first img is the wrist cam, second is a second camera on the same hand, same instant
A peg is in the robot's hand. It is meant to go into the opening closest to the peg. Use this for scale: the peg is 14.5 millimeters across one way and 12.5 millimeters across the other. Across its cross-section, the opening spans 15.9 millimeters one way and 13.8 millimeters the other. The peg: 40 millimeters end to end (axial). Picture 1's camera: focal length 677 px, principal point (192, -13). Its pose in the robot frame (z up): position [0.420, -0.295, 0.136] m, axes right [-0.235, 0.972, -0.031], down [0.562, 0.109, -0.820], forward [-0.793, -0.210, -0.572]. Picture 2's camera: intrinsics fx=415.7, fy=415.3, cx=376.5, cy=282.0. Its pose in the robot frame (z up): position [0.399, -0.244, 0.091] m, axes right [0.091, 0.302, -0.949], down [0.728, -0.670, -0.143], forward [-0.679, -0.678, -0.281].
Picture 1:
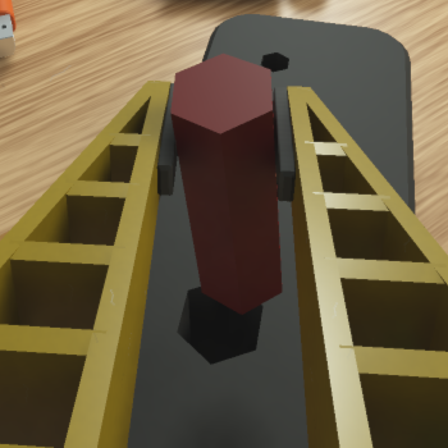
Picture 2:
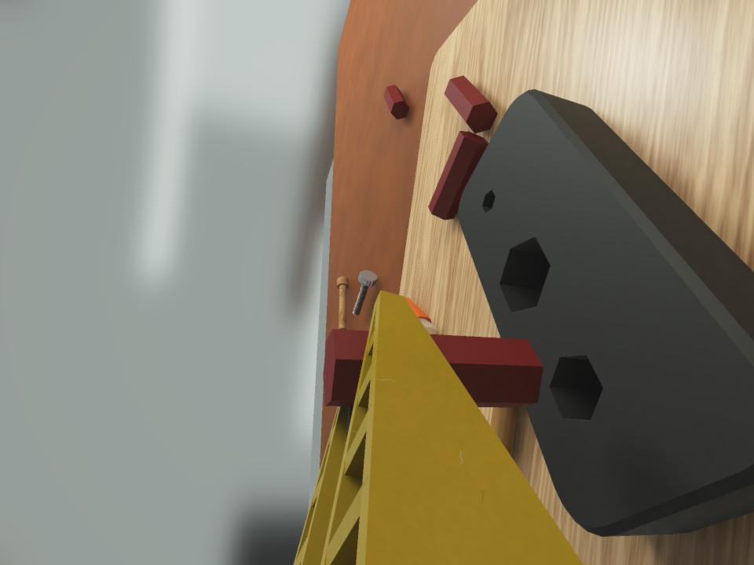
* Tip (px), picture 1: (241, 271)
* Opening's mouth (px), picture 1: (220, 319)
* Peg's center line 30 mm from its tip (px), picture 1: (227, 143)
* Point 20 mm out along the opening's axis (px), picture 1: (219, 250)
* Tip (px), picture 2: (521, 373)
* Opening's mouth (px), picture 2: (574, 387)
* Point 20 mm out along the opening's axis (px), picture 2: (495, 380)
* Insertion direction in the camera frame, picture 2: [0.95, 0.14, 0.28]
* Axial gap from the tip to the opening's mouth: 16 mm
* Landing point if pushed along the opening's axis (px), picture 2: (584, 379)
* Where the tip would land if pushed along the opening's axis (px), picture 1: (240, 324)

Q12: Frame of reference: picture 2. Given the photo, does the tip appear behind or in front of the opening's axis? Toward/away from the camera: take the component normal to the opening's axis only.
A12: In front

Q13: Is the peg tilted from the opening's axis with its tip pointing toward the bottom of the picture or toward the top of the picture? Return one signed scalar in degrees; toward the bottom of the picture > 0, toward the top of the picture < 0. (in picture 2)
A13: -3.2

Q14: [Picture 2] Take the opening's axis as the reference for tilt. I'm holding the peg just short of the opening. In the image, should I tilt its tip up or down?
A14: Down

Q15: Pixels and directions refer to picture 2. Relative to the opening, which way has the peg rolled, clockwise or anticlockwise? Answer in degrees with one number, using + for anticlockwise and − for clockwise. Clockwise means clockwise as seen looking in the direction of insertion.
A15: 10.0

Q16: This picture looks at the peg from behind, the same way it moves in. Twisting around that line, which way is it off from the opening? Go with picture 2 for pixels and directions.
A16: Counterclockwise.

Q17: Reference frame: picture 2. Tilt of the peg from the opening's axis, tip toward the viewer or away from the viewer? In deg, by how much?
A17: Toward, 2.8°

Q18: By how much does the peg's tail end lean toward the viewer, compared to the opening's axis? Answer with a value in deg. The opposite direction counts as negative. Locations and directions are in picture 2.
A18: -2.8

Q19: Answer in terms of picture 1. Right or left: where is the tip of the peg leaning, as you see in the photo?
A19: right

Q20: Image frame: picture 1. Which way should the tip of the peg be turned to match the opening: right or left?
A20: Left
